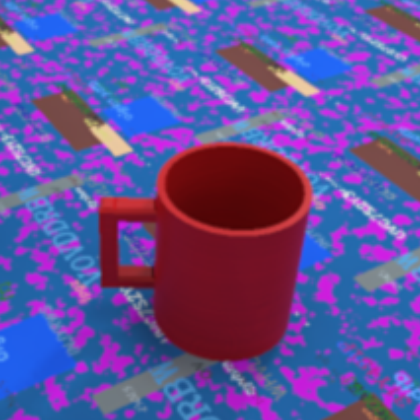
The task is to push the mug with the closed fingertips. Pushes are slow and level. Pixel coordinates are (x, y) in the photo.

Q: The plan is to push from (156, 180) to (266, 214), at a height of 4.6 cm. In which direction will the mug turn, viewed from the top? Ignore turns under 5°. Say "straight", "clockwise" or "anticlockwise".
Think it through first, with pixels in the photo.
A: In the photo, it goes mostly right.
The center of mass is at (214, 259). Projected to the push's height, it's at (215, 244).
The push's line passes above the center of mass.
Pushing right, above the center of mass, turns it clockwise.
Answer: clockwise
